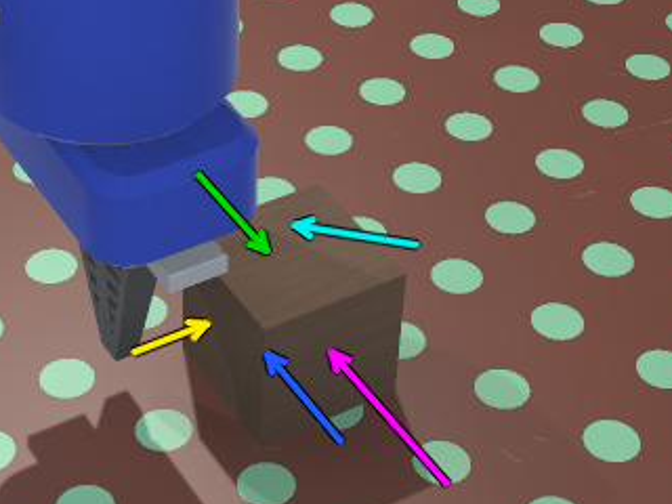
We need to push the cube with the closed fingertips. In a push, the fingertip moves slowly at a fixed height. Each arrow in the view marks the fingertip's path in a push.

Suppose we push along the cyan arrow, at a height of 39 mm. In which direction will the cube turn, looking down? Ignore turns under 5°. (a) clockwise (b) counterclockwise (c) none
b
